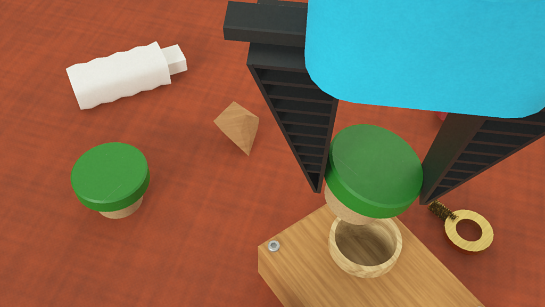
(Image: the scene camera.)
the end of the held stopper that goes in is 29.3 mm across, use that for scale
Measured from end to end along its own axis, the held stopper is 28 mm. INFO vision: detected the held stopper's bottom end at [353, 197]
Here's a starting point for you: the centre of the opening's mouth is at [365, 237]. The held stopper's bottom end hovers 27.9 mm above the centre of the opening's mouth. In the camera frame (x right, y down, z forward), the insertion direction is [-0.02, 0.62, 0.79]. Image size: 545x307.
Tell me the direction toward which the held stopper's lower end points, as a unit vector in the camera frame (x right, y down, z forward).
[-0.24, 0.58, 0.78]
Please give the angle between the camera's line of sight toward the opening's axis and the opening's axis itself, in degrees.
31 degrees
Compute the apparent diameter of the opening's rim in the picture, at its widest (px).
64 px
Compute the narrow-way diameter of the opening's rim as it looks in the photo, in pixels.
53 px
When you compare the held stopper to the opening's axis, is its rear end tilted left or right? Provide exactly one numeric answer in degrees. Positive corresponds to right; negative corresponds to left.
13
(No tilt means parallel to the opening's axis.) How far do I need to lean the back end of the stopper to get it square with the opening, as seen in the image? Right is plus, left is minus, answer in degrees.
-13°
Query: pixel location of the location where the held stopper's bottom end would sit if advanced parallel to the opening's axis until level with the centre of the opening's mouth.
[345, 230]
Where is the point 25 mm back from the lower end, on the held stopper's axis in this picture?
[375, 166]
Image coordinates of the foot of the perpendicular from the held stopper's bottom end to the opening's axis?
[375, 205]
